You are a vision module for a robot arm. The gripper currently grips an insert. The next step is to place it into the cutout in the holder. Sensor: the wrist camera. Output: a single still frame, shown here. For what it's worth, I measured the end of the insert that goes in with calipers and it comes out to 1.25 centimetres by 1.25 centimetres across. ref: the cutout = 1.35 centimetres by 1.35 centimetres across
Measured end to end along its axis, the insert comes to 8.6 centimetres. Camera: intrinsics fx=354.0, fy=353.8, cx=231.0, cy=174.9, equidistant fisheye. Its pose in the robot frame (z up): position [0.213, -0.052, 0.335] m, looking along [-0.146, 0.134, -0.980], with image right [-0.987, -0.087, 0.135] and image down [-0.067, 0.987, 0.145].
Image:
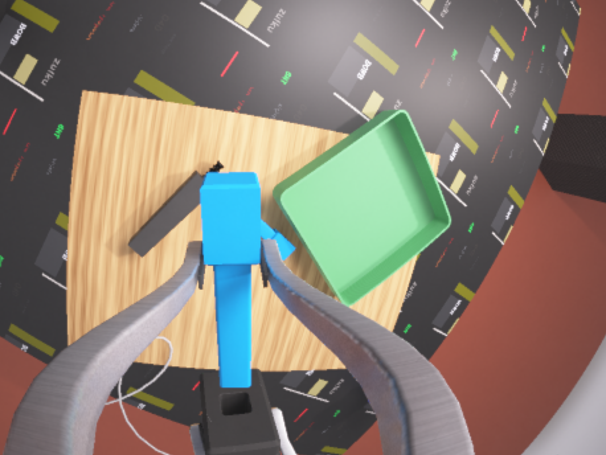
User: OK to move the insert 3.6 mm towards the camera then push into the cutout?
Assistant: Not yet. That move goes the wrong way. Twist the insert 8° counterclockwise, as seen from its tail end. Move the insert 3.6 mm away from the camera. Then push it straight in.
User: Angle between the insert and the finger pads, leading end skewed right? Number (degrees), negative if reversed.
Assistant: 0
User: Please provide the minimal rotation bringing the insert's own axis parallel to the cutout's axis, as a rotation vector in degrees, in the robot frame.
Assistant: [0, 0, 0]
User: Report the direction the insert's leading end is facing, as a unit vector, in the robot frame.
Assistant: [-0.12, 0.99, -0.09]
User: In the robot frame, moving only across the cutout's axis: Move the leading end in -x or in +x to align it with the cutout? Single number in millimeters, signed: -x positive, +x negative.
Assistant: 0.0
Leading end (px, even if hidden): (235, 377)
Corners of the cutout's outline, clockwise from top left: (219, 394), (247, 391), (252, 412), (222, 415)
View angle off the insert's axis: 43°
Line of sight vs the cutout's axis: 39°
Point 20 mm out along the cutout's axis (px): (234, 375)
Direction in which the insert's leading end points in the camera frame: [0.02, 0.97, 0.24]
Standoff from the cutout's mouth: 22.1 mm
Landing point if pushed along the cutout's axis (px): (236, 408)
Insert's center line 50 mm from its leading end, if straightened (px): (232, 278)
